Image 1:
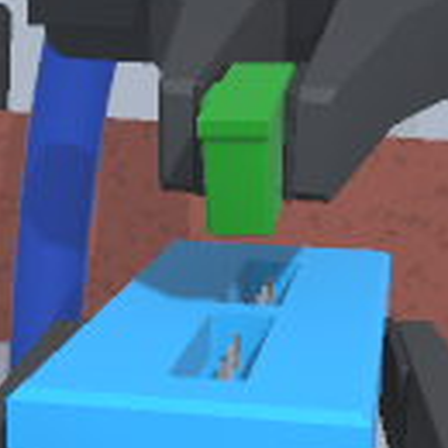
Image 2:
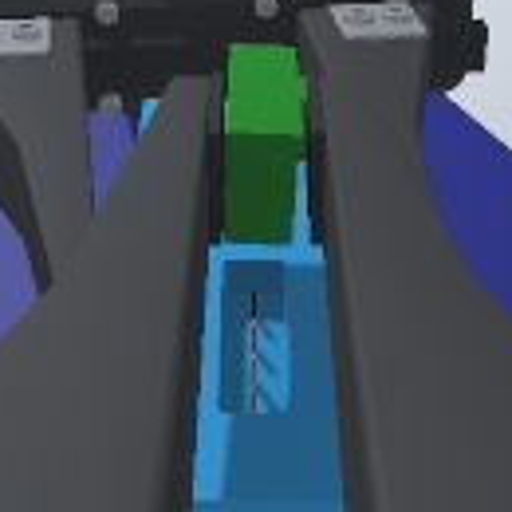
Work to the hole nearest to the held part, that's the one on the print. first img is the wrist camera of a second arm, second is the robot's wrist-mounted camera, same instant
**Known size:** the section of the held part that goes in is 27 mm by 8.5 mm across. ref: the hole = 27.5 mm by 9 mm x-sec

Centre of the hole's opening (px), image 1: [262, 281]
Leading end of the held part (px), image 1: [253, 199]
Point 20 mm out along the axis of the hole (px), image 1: [266, 149]
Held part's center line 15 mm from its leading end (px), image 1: [249, 93]
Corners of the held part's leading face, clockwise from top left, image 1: [238, 168], [294, 168], [271, 237], [206, 236]
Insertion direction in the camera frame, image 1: [-0.02, 0.96, 0.27]
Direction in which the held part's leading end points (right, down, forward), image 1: [0.04, 0.90, 0.44]
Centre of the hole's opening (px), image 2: [254, 331]
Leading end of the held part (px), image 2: [257, 193]
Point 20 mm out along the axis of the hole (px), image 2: [256, 213]
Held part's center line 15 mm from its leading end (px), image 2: [263, 89]
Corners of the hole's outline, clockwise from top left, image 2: [222, 259], [286, 260], [291, 414], [216, 413]
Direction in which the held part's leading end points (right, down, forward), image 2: [-0.05, 0.93, 0.36]
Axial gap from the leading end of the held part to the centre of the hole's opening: 14 mm
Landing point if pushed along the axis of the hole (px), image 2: [255, 274]
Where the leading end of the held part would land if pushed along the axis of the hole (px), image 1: [251, 299]
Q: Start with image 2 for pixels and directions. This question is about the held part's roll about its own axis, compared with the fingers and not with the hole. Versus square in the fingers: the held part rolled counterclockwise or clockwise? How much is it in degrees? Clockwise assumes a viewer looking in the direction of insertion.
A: Counterclockwise, 1°
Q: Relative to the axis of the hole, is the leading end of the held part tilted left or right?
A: Left
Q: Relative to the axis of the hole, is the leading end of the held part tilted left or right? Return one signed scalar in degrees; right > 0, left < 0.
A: -2
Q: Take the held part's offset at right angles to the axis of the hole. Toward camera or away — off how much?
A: 11 mm away from the camera.
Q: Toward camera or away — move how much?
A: 11 mm toward the camera.
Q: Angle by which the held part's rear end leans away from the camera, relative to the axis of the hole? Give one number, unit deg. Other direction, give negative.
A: 11
